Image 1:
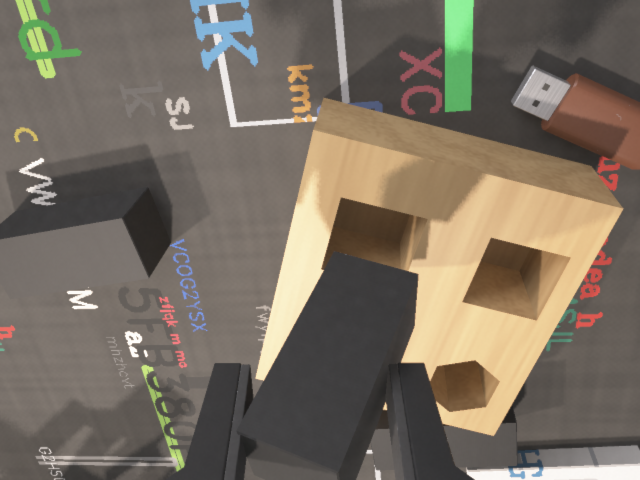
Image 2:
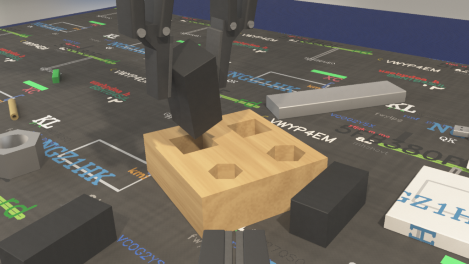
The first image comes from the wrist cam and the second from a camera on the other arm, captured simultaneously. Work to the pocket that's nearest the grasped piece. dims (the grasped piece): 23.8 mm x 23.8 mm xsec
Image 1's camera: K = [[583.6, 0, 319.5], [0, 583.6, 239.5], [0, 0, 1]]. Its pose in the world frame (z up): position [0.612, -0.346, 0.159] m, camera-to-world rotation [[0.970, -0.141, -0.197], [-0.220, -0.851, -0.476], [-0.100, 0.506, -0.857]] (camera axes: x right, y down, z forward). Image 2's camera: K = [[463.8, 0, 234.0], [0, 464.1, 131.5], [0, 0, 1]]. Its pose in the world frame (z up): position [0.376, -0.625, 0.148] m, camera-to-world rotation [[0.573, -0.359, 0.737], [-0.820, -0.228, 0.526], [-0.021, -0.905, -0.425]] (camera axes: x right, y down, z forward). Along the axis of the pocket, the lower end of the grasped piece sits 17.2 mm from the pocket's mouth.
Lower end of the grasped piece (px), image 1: [375, 289]
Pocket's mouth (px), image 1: [372, 245]
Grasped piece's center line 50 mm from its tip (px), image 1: [302, 451]
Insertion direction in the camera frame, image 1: [0.10, -0.51, 0.86]
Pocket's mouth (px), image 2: [193, 142]
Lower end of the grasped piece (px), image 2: [197, 120]
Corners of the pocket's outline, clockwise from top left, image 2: [168, 139], [202, 131], [219, 145], [183, 154]
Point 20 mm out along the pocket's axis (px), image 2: [191, 115]
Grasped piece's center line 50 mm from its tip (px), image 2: [187, 64]
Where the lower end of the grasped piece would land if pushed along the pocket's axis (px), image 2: [198, 143]
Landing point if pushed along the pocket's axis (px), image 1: [377, 256]
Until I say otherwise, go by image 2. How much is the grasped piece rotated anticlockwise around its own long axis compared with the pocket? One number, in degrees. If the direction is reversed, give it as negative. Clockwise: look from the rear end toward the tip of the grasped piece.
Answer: +13
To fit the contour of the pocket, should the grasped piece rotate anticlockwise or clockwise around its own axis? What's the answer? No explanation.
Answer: Clockwise
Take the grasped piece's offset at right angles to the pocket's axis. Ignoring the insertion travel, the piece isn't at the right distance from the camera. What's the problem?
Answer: It's too close to the camera.
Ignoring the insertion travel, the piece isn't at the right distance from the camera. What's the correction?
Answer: Move it farther from the camera.
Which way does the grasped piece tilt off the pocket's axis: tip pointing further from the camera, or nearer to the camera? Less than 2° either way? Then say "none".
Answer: Further
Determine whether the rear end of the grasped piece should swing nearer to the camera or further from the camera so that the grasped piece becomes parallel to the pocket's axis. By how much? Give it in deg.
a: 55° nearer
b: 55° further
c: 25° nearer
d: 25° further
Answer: d
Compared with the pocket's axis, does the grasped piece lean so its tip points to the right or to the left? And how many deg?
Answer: Right, 4°
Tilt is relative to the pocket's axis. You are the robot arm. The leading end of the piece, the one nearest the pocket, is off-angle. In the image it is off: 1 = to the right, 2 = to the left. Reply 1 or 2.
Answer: 1
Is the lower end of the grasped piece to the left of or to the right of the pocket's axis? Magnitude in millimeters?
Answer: Right, 4 mm
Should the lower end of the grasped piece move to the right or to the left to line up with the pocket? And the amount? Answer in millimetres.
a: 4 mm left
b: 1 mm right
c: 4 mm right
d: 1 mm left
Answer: a
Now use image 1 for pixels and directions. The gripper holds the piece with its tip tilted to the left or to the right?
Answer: The tip is tilted to the right.
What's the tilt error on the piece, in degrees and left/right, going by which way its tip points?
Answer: 18° right
